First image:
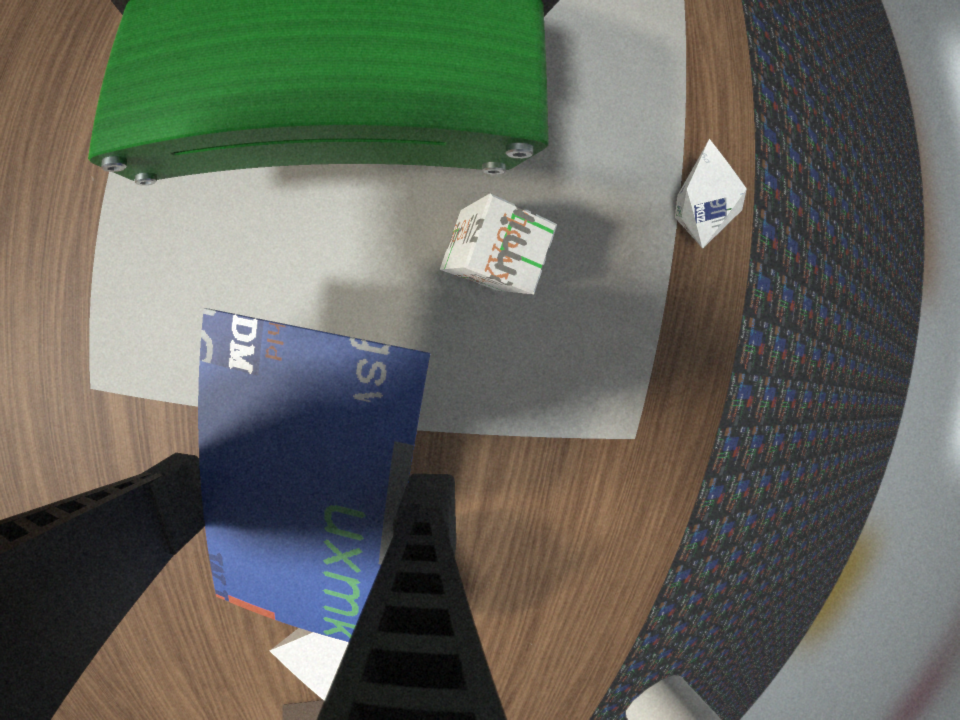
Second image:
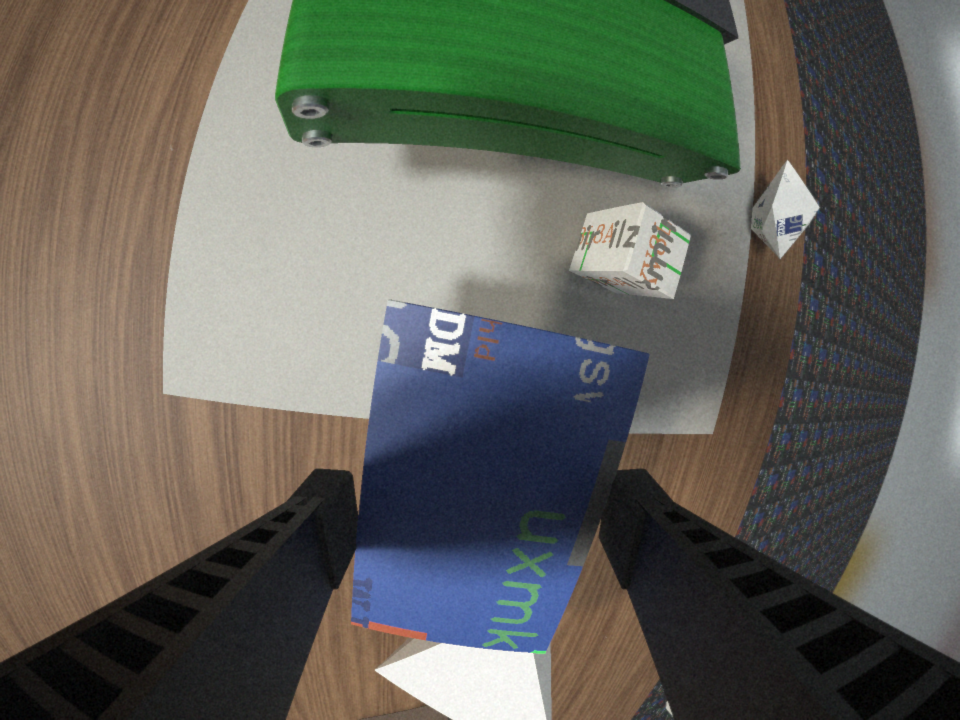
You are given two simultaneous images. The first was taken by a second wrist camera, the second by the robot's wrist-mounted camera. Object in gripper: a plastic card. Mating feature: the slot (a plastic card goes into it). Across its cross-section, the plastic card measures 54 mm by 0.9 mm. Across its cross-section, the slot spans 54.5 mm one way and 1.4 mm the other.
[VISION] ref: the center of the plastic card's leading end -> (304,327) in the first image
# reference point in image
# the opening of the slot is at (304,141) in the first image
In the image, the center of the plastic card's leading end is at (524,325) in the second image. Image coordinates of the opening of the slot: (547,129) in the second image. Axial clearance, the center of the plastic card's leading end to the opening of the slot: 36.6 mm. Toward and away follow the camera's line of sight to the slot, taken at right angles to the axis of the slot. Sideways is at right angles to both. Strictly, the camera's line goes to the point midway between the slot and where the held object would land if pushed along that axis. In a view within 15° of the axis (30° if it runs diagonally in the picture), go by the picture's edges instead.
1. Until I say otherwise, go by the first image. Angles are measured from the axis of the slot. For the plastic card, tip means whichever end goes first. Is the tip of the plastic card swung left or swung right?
It's swung right.
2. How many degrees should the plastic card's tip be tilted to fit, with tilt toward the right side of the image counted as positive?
-11°
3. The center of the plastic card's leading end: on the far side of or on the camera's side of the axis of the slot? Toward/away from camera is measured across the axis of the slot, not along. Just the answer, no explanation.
Far side
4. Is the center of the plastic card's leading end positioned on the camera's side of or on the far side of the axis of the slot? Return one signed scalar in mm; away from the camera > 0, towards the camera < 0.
+8.3
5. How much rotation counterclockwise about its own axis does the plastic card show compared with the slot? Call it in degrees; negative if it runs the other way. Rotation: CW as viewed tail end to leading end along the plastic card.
+18
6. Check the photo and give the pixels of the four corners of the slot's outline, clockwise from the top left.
(175,152), (441,142), (439,144), (178,154)
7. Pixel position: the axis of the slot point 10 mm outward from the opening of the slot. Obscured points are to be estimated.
(301,191)
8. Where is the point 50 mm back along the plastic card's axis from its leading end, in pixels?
(291,531)
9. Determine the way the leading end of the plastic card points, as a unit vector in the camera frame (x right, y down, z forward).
[0.20, -0.97, -0.15]
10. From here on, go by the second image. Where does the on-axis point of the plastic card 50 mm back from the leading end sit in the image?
(474,544)
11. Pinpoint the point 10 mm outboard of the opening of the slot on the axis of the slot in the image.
(548,181)
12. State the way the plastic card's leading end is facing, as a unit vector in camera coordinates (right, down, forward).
[0.20, -0.97, -0.15]
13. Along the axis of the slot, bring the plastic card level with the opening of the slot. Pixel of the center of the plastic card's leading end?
(526,141)
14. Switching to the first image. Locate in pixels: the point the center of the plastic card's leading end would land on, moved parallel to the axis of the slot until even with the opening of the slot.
(306,153)
